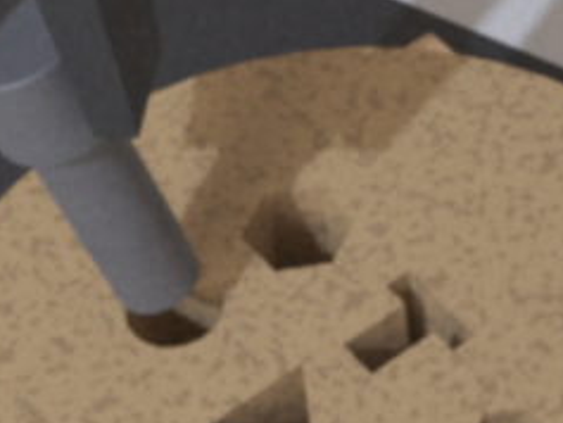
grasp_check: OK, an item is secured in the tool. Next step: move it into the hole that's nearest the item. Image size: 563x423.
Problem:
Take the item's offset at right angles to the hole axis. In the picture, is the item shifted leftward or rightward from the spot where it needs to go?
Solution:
It's shifted leftward.
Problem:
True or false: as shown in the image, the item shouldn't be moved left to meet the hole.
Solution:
True
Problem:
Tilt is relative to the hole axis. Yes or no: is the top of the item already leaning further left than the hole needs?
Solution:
yes
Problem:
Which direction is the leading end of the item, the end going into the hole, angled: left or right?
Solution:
right
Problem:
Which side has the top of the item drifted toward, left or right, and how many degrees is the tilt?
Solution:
Left, 11°
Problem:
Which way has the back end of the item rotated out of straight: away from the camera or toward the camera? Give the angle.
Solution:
Away from the camera, 5°
